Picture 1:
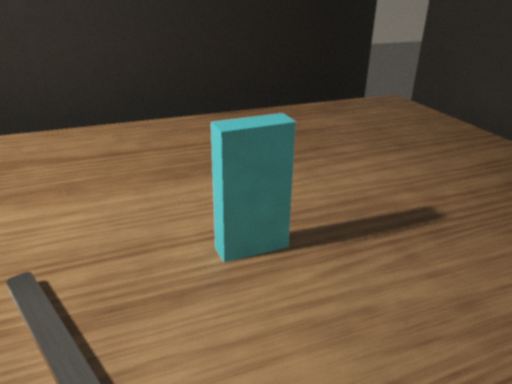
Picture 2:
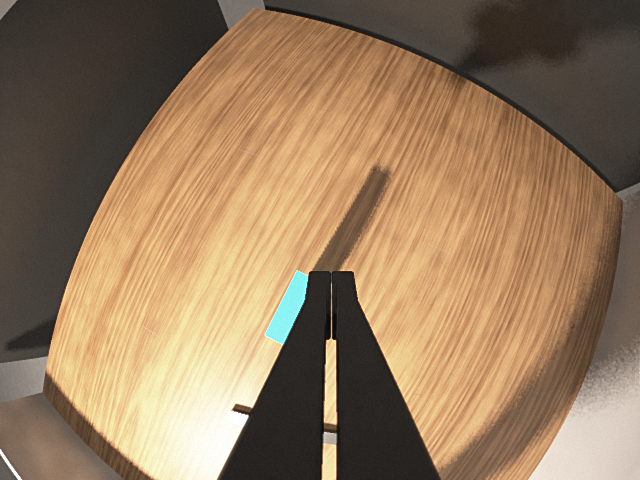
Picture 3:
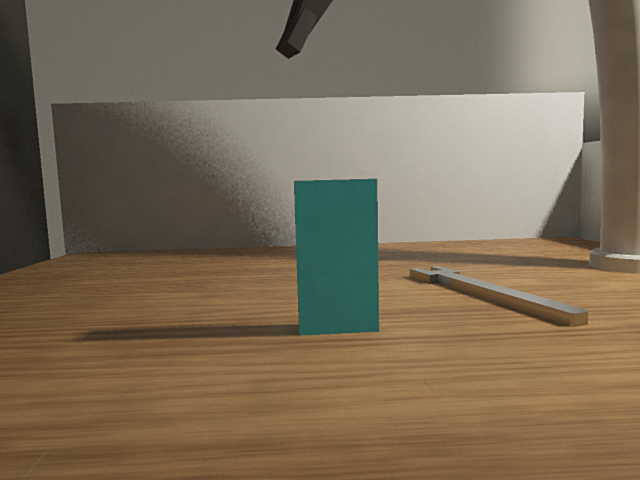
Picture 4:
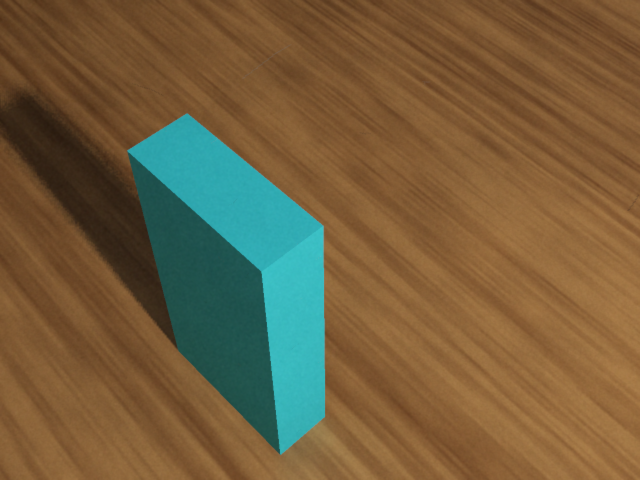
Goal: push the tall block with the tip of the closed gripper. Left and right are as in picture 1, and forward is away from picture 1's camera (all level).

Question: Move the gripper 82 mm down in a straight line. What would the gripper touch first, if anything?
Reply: Nothing
